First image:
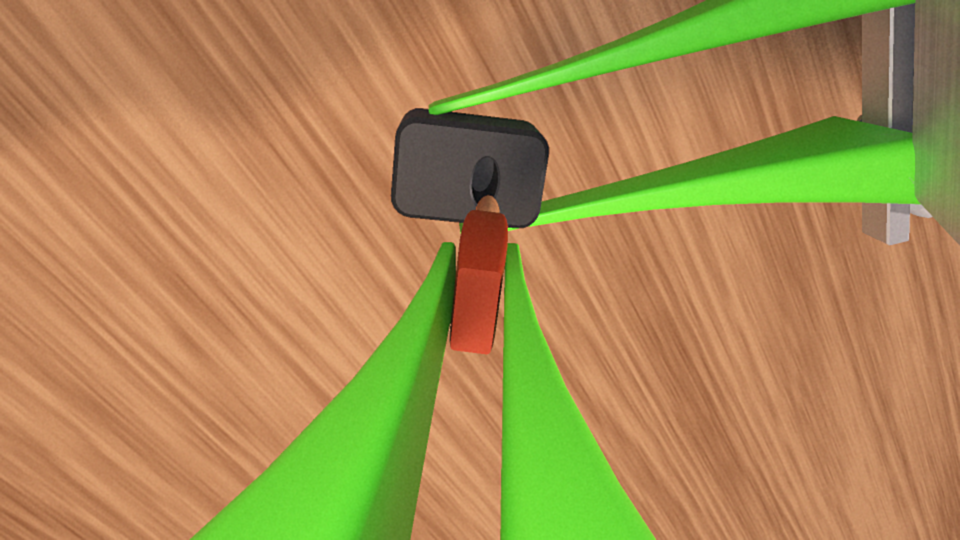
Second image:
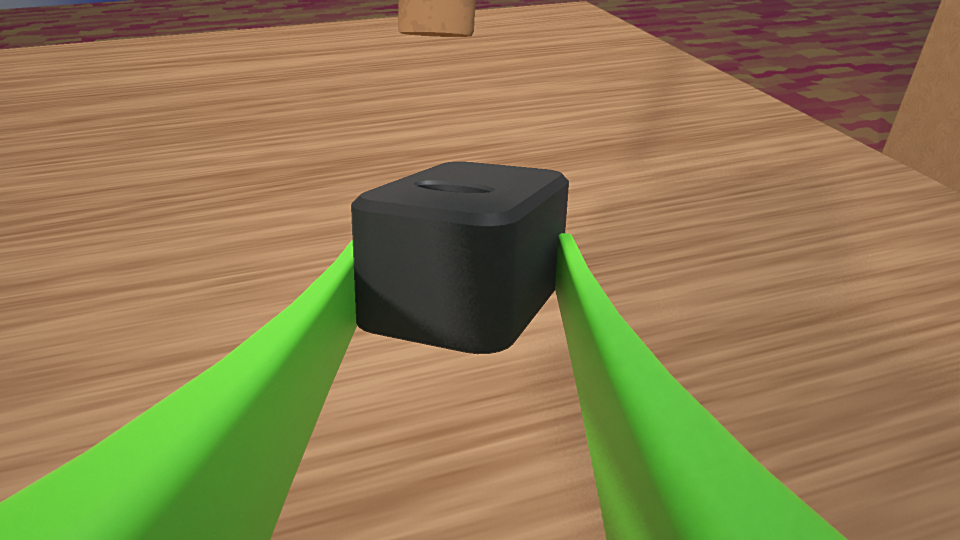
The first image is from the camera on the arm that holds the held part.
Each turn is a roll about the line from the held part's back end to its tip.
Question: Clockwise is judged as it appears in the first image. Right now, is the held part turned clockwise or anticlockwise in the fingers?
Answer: Clockwise
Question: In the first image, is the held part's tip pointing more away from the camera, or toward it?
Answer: Away
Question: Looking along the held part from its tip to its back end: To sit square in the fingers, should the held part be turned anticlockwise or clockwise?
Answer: Clockwise
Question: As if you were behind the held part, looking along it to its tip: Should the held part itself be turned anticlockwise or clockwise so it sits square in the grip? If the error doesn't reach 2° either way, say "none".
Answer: Anticlockwise
